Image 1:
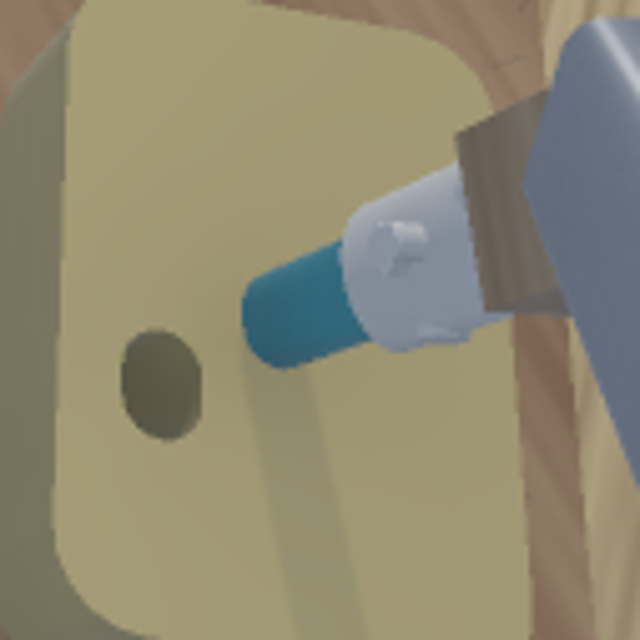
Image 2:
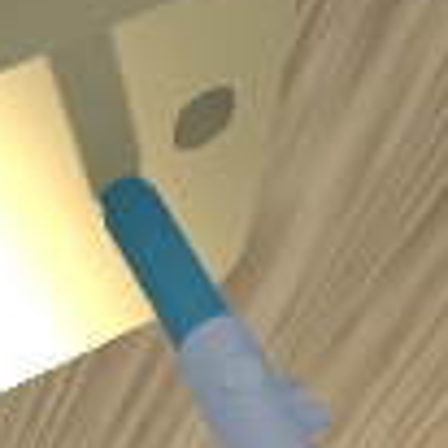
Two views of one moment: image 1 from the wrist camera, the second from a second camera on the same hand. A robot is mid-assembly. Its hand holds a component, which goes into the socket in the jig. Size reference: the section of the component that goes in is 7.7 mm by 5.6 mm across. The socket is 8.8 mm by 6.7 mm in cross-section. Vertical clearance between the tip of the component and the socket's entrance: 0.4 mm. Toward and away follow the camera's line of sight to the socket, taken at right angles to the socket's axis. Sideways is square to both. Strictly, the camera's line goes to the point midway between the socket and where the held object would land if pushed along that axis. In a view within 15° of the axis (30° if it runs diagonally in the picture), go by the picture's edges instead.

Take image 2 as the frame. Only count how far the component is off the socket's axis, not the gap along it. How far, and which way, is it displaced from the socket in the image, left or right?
10.6 mm left

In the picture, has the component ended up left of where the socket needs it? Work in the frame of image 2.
Yes

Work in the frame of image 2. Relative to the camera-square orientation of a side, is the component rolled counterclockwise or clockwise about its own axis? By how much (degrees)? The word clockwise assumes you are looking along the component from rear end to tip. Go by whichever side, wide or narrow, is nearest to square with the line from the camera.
11.9 degrees clockwise

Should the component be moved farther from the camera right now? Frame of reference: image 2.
No

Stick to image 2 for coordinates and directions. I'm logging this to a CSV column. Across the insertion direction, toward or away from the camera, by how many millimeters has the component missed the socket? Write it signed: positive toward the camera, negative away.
-2.1

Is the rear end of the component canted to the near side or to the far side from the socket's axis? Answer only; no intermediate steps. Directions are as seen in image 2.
Near side

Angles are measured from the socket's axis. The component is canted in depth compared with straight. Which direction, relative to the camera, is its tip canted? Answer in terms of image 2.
Away from the camera
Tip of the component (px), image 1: (267,324)
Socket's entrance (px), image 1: (161,384)
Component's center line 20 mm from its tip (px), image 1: (400,271)
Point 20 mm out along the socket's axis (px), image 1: (262,321)
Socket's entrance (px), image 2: (204,119)
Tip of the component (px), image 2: (122,196)
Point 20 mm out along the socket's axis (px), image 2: (326,284)
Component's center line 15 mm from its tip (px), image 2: (196,320)
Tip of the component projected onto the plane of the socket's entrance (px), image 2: (120,192)
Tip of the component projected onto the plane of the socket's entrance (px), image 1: (265,326)

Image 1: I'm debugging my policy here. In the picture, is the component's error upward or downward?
Upward
